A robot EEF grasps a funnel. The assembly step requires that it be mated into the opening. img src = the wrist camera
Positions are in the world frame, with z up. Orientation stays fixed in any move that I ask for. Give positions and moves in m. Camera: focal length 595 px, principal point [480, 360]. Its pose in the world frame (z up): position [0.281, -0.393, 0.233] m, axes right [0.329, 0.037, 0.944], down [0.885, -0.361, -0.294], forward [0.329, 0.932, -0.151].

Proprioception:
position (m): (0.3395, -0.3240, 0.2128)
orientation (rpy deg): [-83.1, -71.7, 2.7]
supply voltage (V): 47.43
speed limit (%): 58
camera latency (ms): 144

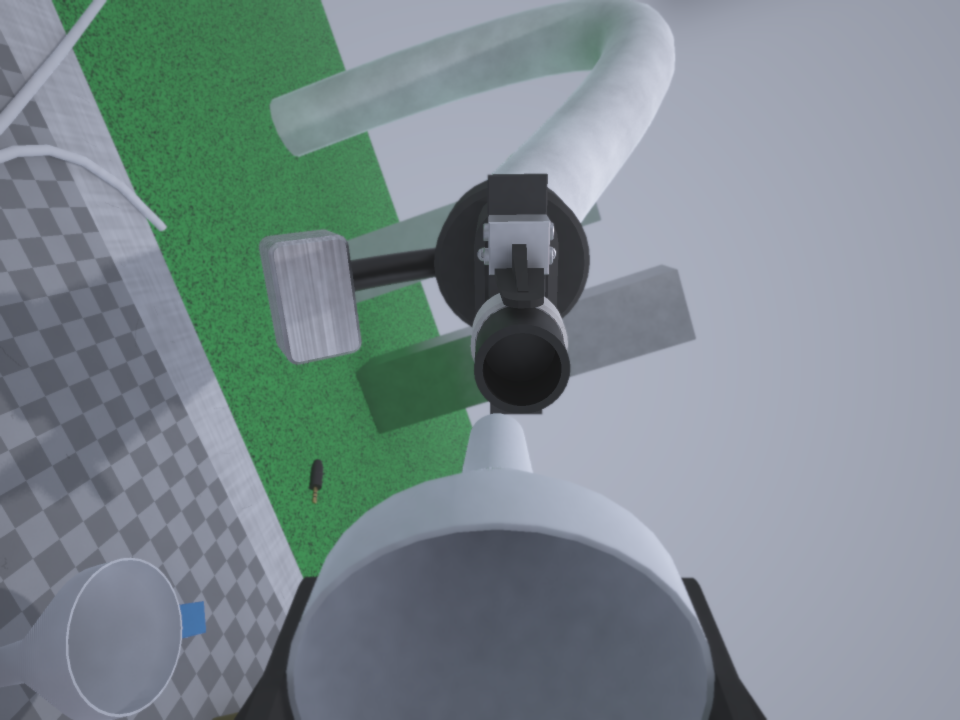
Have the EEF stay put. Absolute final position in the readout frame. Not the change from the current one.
(0.3395, -0.3240, 0.2128)
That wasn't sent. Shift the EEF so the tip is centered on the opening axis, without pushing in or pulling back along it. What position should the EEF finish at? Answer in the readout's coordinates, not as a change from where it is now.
(0.3382, -0.3239, 0.2203)
